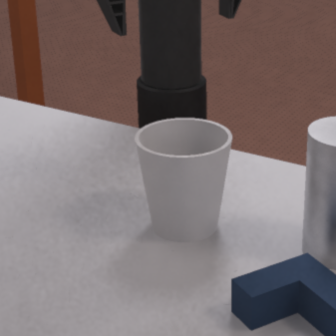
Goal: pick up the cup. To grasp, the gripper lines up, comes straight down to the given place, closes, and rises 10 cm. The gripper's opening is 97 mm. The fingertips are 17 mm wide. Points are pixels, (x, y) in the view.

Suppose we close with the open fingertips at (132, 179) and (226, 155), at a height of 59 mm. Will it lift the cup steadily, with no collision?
Yes.
